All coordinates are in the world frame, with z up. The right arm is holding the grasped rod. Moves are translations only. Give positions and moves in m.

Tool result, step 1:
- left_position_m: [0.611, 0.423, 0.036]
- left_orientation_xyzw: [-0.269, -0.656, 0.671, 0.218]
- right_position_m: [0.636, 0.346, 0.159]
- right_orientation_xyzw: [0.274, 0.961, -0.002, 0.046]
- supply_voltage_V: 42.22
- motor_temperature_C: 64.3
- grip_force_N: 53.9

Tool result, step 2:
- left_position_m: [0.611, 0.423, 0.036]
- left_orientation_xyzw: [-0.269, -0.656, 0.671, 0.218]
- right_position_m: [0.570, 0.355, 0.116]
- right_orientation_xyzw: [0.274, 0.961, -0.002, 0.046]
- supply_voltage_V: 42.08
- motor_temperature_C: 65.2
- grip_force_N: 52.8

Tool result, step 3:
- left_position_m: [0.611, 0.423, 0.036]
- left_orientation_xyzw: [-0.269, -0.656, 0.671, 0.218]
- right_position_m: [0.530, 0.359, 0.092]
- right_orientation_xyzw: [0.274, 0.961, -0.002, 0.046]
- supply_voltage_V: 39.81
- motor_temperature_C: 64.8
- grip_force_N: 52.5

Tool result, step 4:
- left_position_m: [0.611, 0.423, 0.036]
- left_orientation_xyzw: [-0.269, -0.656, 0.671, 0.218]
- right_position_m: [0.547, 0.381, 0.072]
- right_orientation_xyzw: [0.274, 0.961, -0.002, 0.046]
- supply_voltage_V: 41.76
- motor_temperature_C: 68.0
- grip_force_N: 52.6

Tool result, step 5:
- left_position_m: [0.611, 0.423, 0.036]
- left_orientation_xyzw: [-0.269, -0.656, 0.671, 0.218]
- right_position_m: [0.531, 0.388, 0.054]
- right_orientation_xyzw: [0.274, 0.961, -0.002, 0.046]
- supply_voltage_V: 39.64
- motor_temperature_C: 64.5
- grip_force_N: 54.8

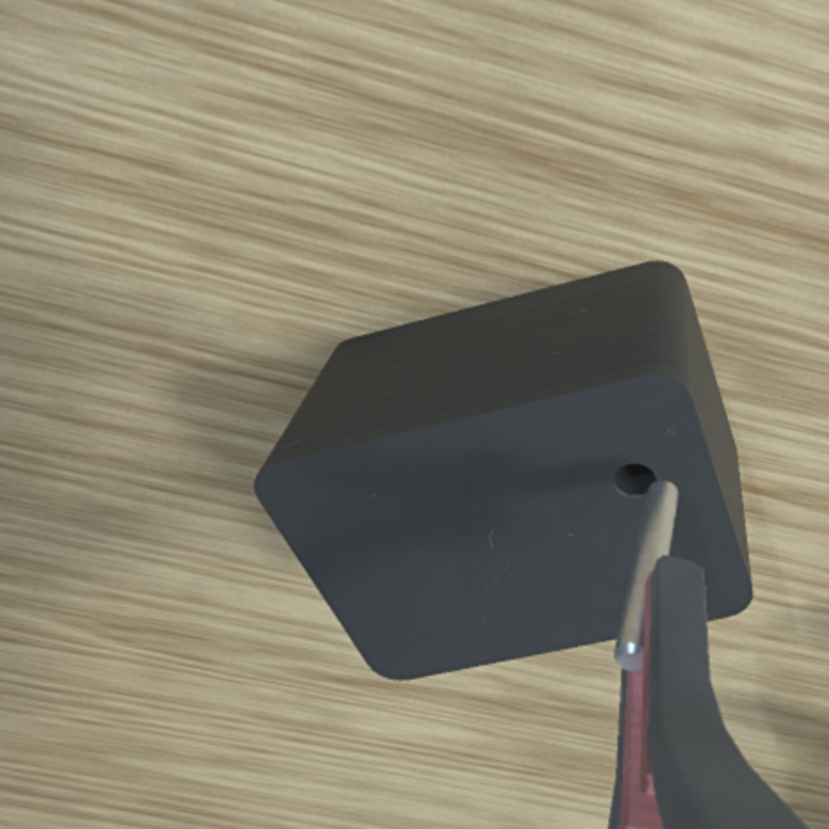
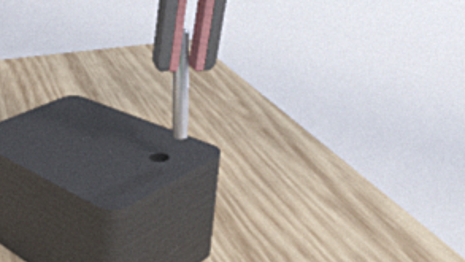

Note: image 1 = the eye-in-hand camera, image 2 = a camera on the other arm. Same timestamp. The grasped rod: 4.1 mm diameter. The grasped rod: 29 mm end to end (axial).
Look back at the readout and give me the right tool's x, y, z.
[0.531, 0.388, 0.054]
